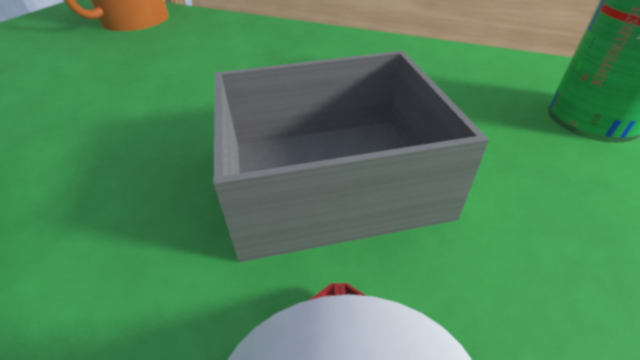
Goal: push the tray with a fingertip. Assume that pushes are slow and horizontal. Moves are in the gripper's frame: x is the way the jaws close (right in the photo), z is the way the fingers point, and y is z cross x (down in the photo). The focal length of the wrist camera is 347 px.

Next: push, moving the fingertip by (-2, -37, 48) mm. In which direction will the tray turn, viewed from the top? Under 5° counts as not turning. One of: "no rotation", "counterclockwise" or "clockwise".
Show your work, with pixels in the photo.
The push goes from (339, 293) to (332, 201).
In the photo, it goes mostly up.
The center of mass is at (331, 152). Projected to the push's height, it's at (331, 169).
The push's line passes through the center of mass.
Pushing up, through the center of mass, slides it with almost no turn.
Answer: no rotation
